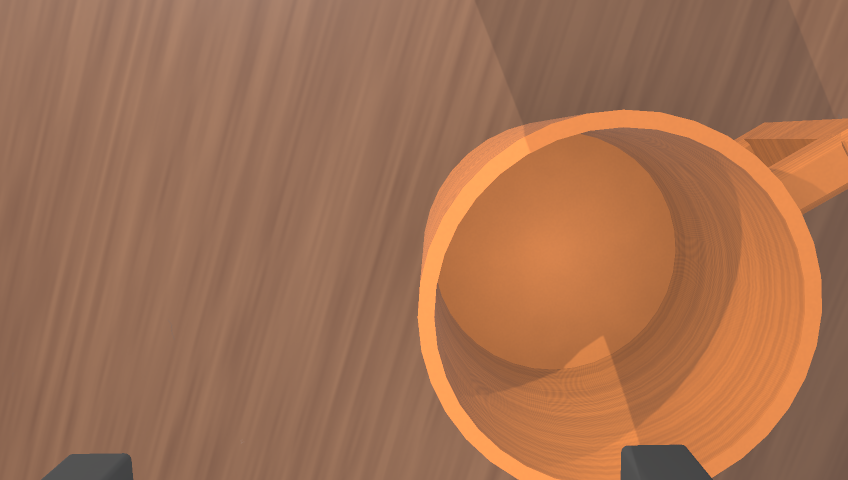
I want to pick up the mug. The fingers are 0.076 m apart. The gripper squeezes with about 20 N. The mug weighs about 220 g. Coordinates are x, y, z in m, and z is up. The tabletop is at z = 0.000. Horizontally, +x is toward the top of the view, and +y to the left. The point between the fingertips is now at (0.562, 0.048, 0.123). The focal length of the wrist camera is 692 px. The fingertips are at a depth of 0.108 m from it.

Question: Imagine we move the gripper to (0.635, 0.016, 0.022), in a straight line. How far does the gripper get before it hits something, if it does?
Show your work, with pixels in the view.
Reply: Path of the gripper's tip: (375, 469) to (516, 63)
Height above the table: 0.123 m to 0.022 m
After 0.078 m, a finger hits the mug at (720, 154).
Answer: About 0.078 m
